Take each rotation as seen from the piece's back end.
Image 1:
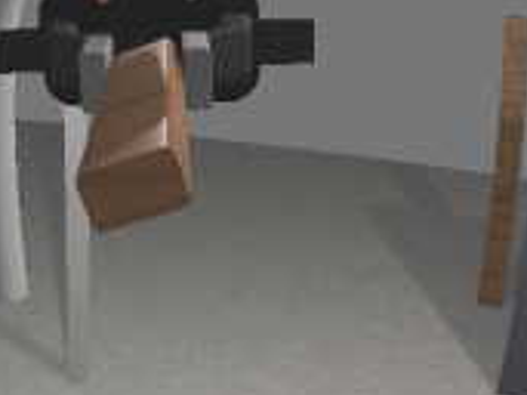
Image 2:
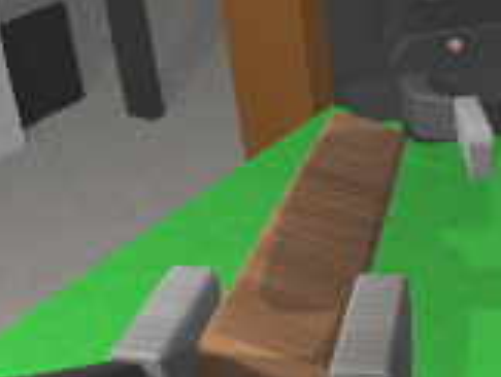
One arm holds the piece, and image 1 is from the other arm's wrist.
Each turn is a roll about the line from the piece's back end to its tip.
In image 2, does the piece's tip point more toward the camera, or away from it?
away

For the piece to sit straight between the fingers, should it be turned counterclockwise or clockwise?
counterclockwise

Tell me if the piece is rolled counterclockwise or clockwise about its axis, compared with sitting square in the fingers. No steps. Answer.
clockwise
